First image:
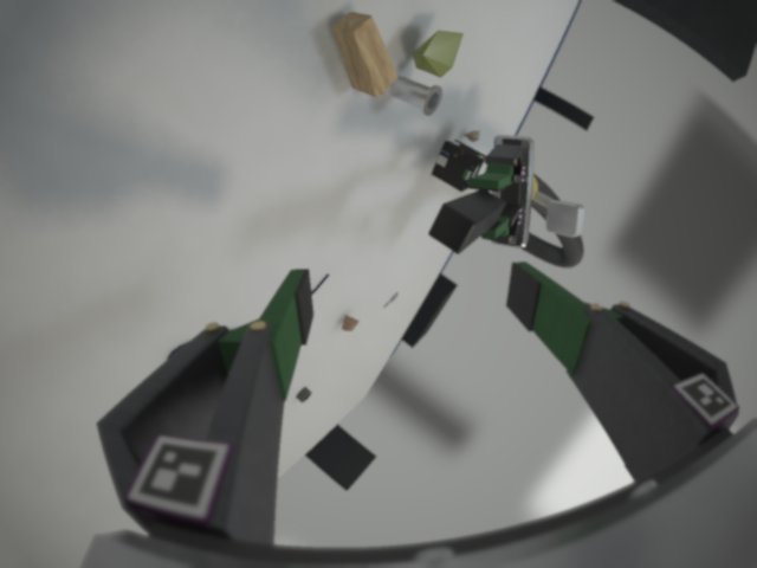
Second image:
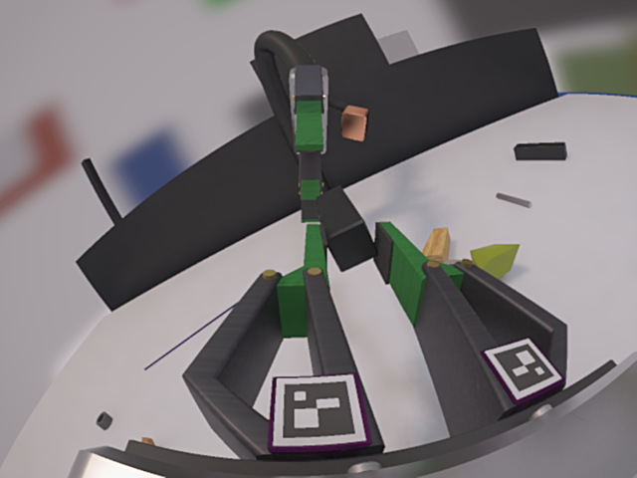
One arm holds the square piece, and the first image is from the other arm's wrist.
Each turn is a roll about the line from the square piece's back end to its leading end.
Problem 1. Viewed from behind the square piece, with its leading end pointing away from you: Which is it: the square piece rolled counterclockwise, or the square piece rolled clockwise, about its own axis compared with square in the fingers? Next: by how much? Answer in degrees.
Counterclockwise, 25°
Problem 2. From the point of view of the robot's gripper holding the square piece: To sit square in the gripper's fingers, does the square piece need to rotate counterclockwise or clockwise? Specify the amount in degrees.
Clockwise, 25°
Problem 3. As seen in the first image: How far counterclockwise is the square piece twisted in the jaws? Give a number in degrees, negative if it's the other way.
-25
